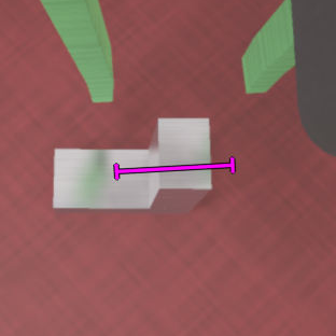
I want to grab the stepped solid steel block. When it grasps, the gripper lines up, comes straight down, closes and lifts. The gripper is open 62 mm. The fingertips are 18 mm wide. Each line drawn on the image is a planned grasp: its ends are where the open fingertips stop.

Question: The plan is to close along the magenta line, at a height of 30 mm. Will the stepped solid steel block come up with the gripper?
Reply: Yes.
